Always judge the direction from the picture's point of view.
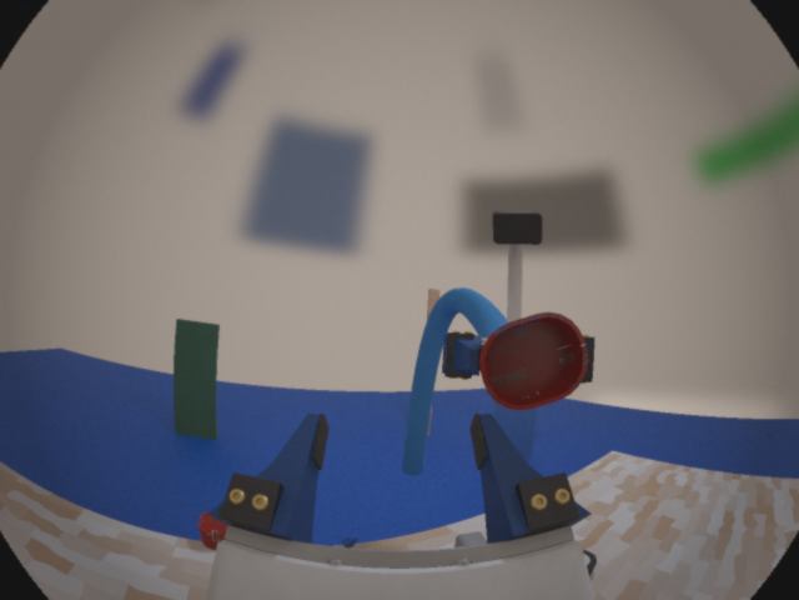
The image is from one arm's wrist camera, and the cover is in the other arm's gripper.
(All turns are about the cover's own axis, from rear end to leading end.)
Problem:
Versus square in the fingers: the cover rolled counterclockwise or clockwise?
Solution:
counterclockwise
